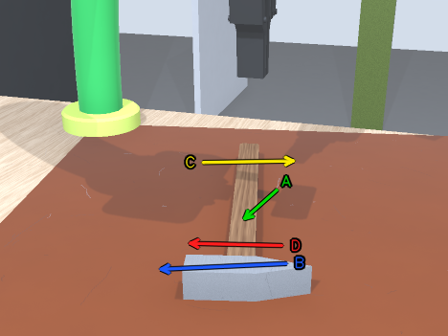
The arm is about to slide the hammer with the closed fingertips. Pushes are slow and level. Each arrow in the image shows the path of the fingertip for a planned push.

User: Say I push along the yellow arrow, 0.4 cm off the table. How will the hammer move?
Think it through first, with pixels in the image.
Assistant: The push goes from [203, 162] to [293, 160].
In the image, it goes mostly right.
The center of mass is at [237, 263]. Projected to the push's height, it's at [237, 270].
The push's line passes above the center of mass.
Pushing right, above the center of mass, turns it clockwise.
Answer: It slides, and turns clockwise by about 15° (seen from above).
